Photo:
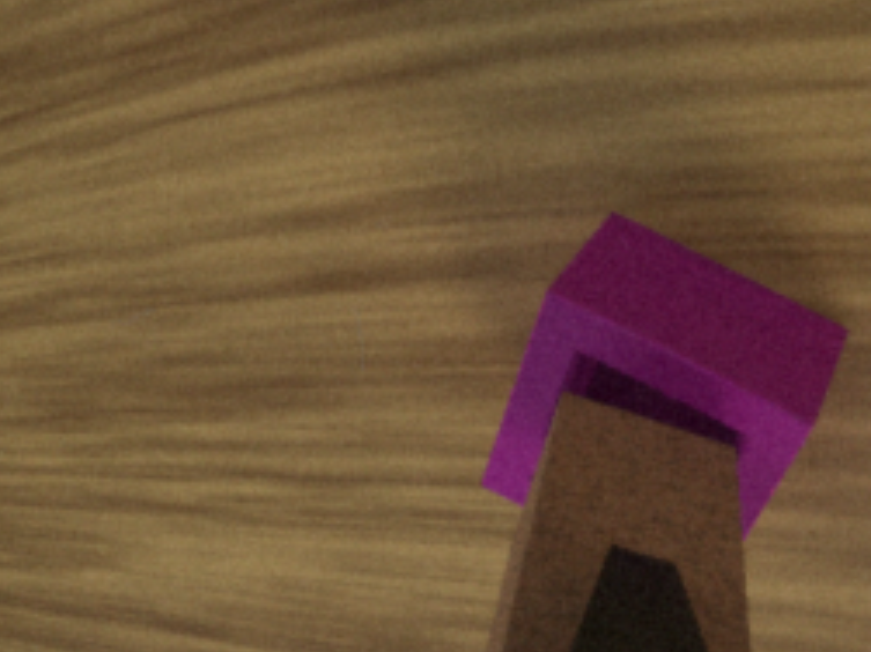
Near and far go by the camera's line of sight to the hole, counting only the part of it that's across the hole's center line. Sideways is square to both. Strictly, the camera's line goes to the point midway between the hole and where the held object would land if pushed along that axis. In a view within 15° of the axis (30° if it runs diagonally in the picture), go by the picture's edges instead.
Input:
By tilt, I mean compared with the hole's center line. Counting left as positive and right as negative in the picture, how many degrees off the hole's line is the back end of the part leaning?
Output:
-11°

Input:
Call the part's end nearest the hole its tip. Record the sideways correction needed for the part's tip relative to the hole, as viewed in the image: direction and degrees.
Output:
Right, 11°

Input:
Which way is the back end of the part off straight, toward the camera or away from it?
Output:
Toward the camera, by 17°.

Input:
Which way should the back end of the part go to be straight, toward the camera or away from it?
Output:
Away from the camera, by 17°.

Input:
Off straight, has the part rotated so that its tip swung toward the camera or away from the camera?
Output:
Away from the camera

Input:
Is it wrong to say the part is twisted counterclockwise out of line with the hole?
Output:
No

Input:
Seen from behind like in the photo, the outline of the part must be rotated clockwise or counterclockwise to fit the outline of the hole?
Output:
clockwise

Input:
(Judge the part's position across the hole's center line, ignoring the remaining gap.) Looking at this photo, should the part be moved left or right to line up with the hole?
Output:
It should be moved left.

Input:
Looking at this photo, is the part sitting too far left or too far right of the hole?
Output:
It's sitting too far right.

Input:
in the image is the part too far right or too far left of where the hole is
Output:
too far right
